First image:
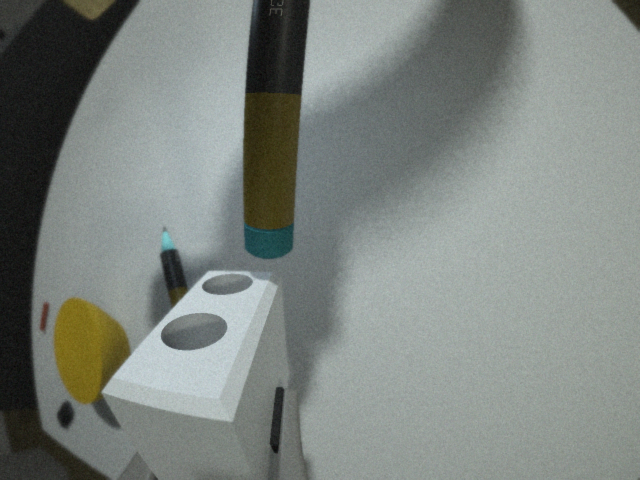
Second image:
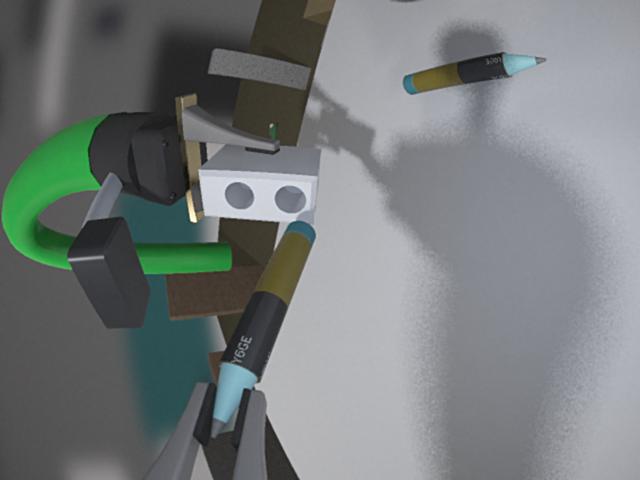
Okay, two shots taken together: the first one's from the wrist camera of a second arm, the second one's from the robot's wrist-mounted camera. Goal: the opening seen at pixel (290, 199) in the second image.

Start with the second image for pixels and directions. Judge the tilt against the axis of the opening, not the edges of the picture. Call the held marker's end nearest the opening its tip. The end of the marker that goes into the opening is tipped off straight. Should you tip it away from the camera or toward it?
away

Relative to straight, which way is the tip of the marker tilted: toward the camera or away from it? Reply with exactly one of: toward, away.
toward

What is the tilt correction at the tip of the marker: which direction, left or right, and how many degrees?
Left, 9°

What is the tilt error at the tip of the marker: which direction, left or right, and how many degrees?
Right, 9°

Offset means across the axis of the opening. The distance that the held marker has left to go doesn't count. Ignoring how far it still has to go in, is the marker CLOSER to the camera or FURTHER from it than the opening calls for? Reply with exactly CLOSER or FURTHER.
FURTHER

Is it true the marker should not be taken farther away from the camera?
Yes

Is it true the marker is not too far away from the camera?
No

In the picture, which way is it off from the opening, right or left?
right
